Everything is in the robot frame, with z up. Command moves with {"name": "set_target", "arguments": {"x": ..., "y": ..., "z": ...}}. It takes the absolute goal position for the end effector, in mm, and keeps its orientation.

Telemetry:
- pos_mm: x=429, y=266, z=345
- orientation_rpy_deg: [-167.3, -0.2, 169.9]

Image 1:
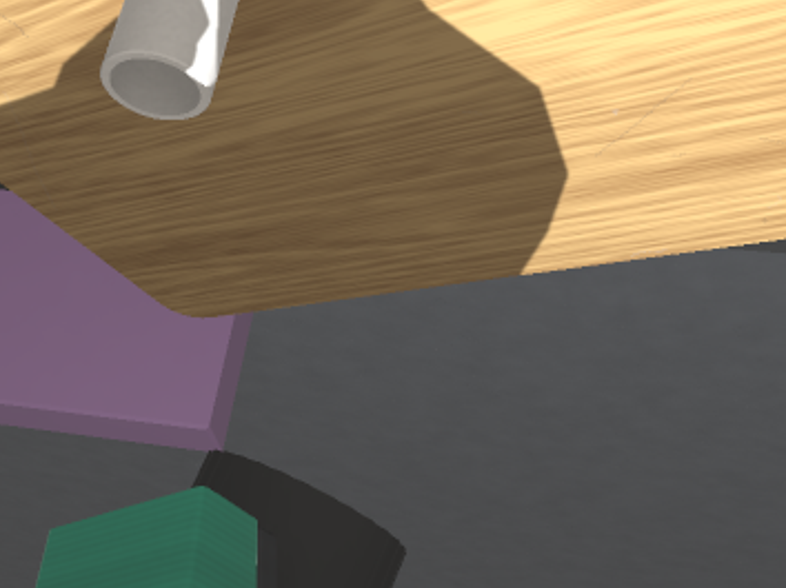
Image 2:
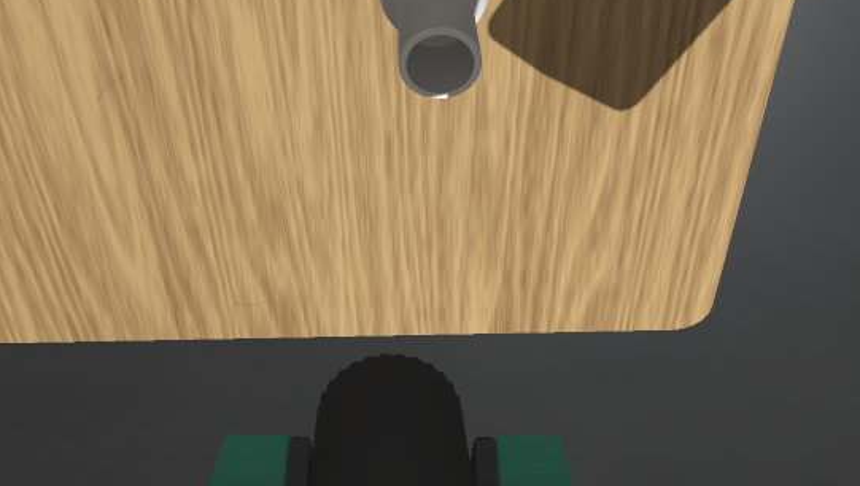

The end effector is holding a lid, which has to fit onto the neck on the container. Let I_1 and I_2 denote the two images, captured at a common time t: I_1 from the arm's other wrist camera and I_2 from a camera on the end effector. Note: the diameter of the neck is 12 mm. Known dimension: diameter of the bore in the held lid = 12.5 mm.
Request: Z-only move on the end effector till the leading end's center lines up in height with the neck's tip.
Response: {"name": "set_target", "arguments": {"x": 429, "y": 266, "z": 303}}

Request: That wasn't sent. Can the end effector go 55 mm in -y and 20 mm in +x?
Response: {"name": "set_target", "arguments": {"x": 449, "y": 211, "z": 345}}
